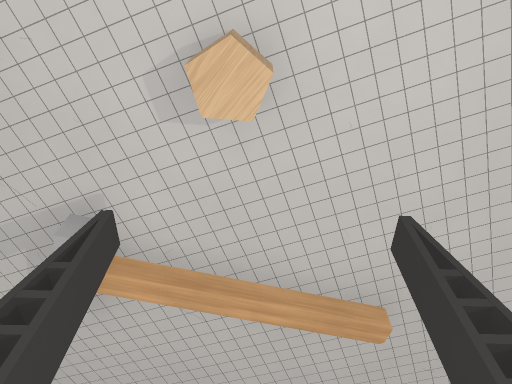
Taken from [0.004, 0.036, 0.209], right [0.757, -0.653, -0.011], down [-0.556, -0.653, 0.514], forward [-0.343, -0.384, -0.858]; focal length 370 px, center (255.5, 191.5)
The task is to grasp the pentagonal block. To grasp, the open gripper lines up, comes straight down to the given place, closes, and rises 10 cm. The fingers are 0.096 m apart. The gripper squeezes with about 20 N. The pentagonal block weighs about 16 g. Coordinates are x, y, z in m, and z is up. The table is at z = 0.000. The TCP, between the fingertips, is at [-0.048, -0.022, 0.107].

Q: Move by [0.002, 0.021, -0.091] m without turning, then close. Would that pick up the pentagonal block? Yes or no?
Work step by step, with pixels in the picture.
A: Open fingertips: [143, 98] and [324, 102]
Their height above the table: 0.016 m
Way in: clear.
The fingers overlap it by 0.004 m from their tips.
Width at the pads: 0.037 m
Once gripped, the pads press on it about 20° from head-on.
Weight: about 16 g
Center of mass: [230, 79], 0.010 m horizontally from the middle of where it's gripped
The pads can hold that.
Answer: Yes

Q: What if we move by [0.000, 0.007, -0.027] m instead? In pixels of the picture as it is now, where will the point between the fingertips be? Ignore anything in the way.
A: [244, 178]

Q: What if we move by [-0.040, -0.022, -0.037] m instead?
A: [224, 254]

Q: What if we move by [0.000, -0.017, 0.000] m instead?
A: [285, 258]

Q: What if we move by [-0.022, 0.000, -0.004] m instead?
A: [210, 255]
